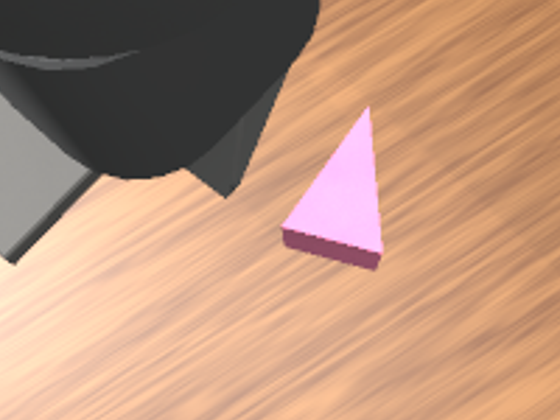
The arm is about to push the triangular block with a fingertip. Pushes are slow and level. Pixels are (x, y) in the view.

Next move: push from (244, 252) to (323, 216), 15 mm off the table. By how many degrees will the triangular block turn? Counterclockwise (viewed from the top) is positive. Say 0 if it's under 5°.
0
